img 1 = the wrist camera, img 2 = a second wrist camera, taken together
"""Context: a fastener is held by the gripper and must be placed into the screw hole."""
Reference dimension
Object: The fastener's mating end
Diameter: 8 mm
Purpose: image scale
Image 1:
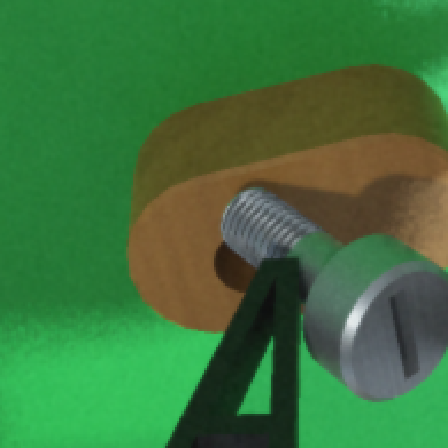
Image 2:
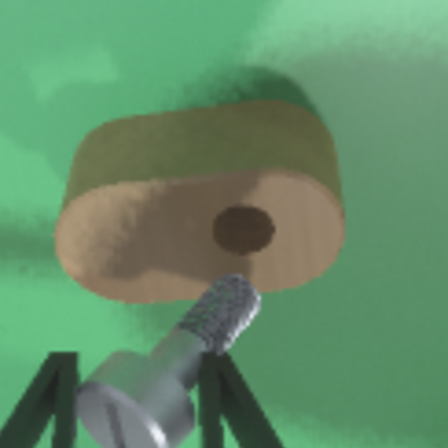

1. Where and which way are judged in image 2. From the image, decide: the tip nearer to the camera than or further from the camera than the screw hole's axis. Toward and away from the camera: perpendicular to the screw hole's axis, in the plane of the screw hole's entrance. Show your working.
Image 2: tip at [239, 293], screw hole at [243, 230]
Image 1: tip at [247, 217], screw hole at [251, 261]
Let g be the gap along the axis, d the offset away from image 2's camera, and s the offset to the right in image 2
s ≈ -0.4 mm
In image 2 it looks 9.2 mm out along the axis: 0.63 g + 0.78 d = 9.2
In image 1 it looks -5.0 mm out along the axis: 0.58 g - 0.82 d + 0.04 s = -5.0
Solving: g = 3.8 mm, d = 8.7 mm
Answer: further
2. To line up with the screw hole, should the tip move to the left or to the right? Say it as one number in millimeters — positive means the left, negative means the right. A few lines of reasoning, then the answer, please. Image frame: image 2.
Tip at [239, 293], screw hole at [243, 230]
Gap along the axis ≈ 3.8 mm
Pushed straight in, it lands at [240, 276]
Its miss has a component of 2.4 px to the left
Scale that way ≈ 6.81 px/mm
Offset = 2.4 / 6.81 = 0.4 mm
Answer: -0.4
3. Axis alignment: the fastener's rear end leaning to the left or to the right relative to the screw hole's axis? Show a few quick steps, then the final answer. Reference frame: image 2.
Tip at [239, 293]
20 mm back along its center line: [161, 381]
If it were straight, that would be at [237, 395]
The difference has a component of 77.2 px to the left
At about 7.51 px/mm, that's 77.2 / 7.51 = 10.3 mm
Its rear end leans asin(10.3 / 20) = 31° that way, so its tip points to the right
Answer: left
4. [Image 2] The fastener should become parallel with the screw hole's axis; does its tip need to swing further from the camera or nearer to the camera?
further
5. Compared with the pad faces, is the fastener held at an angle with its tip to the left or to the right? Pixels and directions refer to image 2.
right
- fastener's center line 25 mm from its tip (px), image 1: [375, 312]
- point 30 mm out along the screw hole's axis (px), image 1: [259, 436]
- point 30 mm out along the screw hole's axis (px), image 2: [240, 385]
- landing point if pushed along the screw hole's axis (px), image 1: [246, 199]
